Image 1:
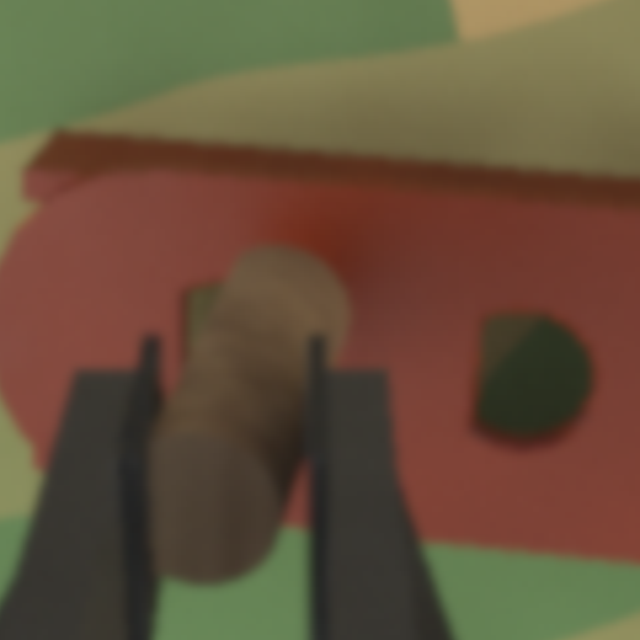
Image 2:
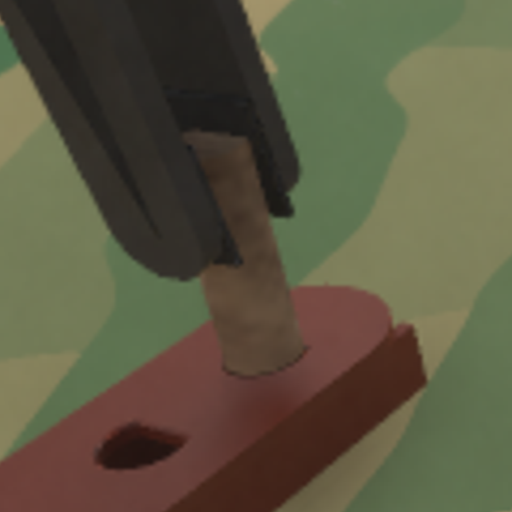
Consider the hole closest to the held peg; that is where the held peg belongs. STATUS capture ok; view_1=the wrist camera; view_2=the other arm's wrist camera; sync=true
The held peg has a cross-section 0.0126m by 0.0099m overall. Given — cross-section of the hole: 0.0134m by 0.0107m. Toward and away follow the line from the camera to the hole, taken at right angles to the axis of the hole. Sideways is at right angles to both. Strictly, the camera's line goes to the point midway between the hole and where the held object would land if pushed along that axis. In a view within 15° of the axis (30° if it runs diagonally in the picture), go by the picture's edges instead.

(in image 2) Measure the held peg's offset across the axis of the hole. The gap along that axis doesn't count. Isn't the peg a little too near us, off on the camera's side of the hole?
Yes
